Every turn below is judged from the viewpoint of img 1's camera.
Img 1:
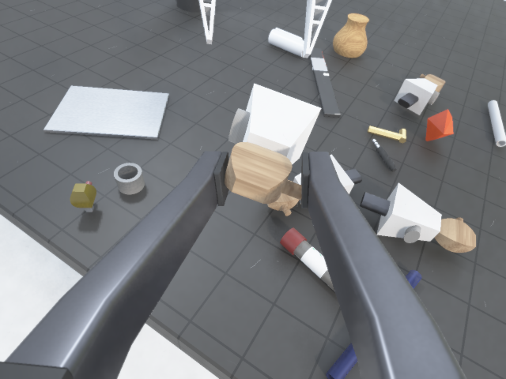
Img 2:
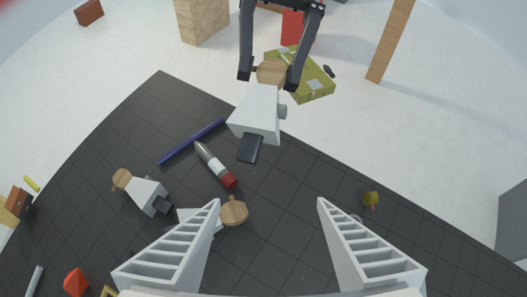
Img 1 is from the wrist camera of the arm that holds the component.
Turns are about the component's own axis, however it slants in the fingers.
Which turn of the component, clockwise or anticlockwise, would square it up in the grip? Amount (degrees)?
20 deg anticlockwise
